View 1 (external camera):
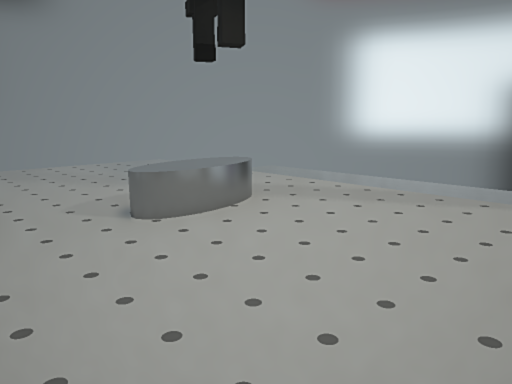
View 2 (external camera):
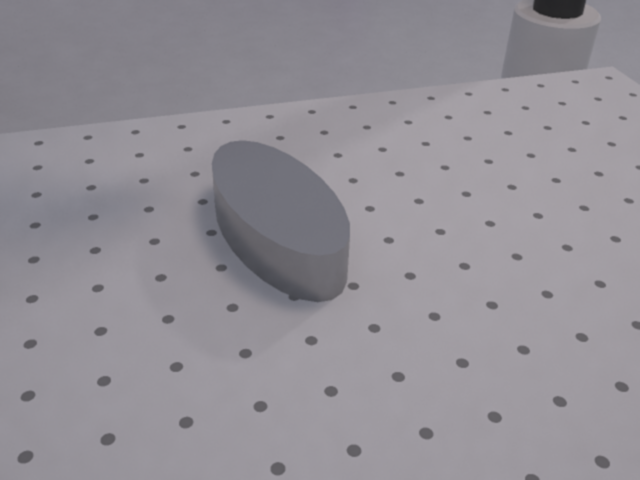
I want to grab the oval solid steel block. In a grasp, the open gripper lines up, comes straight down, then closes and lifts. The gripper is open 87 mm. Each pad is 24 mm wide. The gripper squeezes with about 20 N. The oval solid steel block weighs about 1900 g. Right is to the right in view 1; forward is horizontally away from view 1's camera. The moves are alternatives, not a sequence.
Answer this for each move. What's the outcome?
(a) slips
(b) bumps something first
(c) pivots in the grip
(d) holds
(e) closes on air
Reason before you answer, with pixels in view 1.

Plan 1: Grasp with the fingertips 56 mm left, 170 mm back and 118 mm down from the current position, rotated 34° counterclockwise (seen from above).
Open fingertips: [81, 186] and [160, 198]
Their height above the table: 22 mm
Way in: clear.
Between the pads: nothing. They close 2 mm to the side of it.
Answer: e

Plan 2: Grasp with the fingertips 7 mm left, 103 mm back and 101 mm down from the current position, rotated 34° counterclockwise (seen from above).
Open fingertips: [164, 155] and [240, 160]
Their height above the table: 40 mm
Way in: clear.
Between the pads: nothing. They close 5 mm short of it.
Answer: e
